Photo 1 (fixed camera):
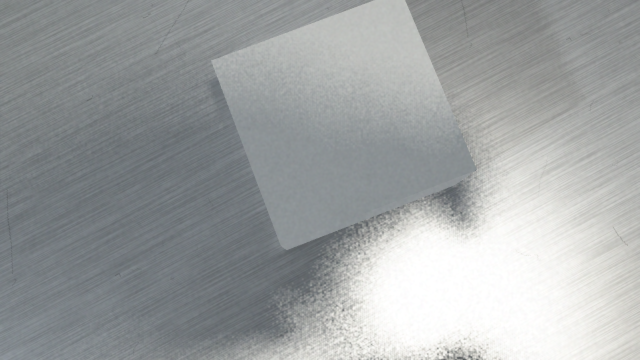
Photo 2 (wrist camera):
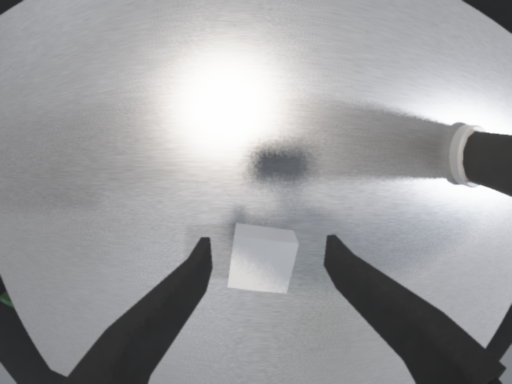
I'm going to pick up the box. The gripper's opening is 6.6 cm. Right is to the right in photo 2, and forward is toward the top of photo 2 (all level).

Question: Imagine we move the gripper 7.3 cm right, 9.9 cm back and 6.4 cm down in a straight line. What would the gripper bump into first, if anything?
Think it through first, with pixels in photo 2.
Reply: Path of the gripper's tip: (269, 253) to (333, 305)
Height above the table: 13.3 cm to 6.9 cm
Nothing is in the way.
Answer: Nothing
